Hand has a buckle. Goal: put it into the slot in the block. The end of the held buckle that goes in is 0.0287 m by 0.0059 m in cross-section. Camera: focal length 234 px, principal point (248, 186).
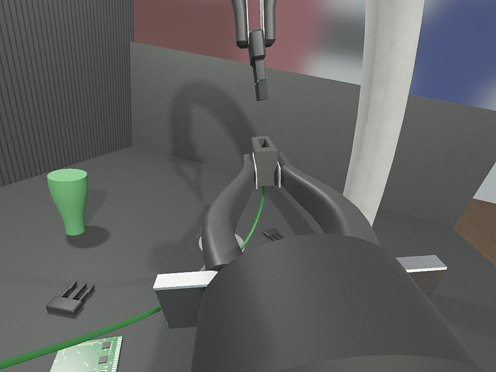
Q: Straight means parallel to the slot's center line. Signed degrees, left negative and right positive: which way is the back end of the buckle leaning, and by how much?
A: -5°
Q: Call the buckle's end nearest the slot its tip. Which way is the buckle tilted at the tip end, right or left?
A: Right
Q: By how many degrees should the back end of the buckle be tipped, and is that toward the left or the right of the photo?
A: 5°, toward the right.
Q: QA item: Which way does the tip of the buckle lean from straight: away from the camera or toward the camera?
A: The tip leans 4° toward the camera.
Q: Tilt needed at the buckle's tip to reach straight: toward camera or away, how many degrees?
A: Away, 4°
